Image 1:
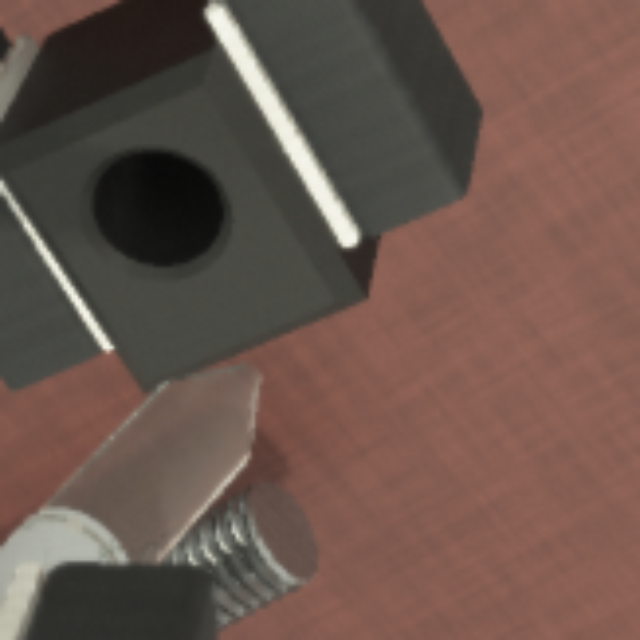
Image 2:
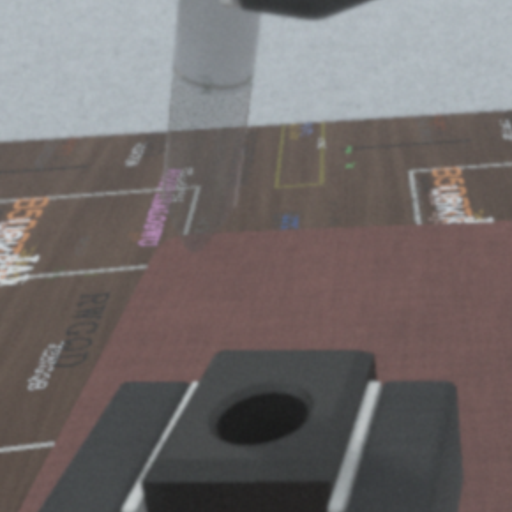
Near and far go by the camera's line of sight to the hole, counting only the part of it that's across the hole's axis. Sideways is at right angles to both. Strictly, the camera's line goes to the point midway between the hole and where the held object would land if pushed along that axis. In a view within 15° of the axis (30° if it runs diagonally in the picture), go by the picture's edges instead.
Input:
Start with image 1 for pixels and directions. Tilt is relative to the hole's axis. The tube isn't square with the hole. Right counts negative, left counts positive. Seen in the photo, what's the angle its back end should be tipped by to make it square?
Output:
-17.8°
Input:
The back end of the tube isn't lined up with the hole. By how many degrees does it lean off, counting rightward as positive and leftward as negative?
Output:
-17.8°
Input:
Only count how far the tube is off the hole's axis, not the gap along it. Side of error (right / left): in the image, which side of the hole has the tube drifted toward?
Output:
Right
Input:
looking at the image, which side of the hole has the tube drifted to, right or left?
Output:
right
